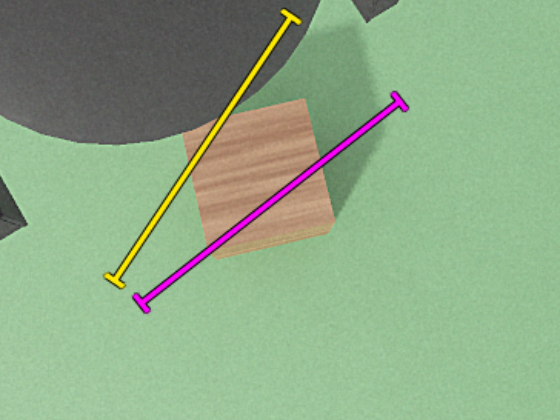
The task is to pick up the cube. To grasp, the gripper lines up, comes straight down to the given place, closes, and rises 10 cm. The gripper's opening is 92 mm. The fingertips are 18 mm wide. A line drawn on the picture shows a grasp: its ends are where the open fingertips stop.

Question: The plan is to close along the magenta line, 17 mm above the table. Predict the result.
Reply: It's held firmly, and lifts cleanly.
